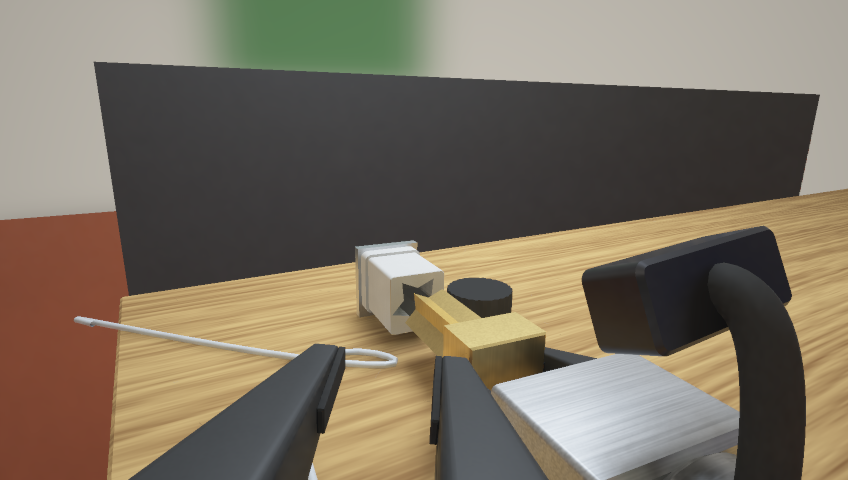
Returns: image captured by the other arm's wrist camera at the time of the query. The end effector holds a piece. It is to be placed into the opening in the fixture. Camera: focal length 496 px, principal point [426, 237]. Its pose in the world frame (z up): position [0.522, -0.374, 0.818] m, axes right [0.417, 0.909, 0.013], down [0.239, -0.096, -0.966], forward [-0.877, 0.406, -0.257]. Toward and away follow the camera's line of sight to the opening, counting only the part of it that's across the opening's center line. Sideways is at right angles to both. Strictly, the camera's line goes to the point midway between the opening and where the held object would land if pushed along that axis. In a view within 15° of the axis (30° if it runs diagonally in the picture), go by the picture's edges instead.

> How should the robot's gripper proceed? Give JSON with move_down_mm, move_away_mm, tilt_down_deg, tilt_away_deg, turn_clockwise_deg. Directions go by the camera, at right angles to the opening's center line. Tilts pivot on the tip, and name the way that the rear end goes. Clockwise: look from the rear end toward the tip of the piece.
{"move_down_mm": 0.3, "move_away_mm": 0.4, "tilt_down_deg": 0, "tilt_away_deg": 0, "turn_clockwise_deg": 0}
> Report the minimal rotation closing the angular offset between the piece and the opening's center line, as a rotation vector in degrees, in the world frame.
[0, 0, 0]
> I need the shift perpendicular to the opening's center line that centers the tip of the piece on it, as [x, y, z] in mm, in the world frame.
[0.0, 0.1, -0.5]
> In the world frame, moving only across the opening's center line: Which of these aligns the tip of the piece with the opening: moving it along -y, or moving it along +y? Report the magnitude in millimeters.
+y, 0.1 mm
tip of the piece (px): [428, 311]
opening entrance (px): [417, 302]
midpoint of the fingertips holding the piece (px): [485, 359]
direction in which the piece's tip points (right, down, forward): [-0.42, -0.24, 0.88]
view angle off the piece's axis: 34 degrees
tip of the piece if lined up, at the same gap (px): [428, 311]
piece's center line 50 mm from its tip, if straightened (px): [467, 345]
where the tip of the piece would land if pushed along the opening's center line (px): [417, 302]
